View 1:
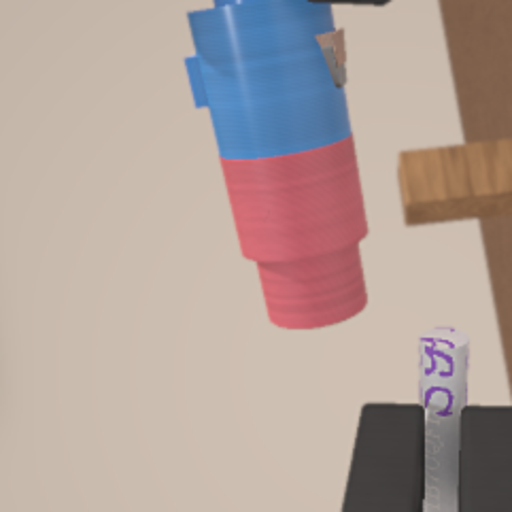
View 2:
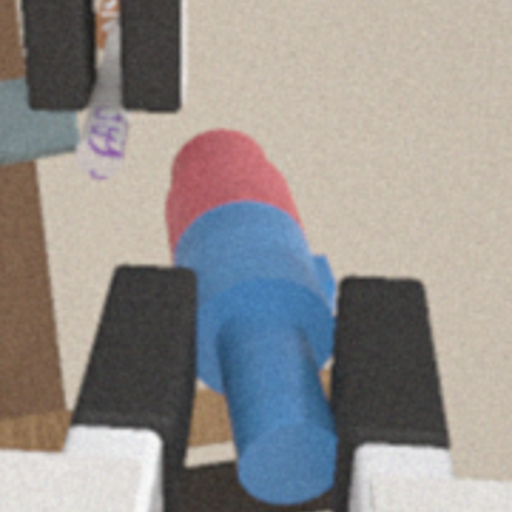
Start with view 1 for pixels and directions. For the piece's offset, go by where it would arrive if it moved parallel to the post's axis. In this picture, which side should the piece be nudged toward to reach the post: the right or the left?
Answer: It should be nudged toward the right.

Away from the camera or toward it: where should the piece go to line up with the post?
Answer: Toward it

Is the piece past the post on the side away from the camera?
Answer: Yes

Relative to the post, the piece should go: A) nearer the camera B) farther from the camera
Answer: A

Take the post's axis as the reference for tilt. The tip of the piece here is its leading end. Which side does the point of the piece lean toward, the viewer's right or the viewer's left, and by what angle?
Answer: The viewer's right, 7°
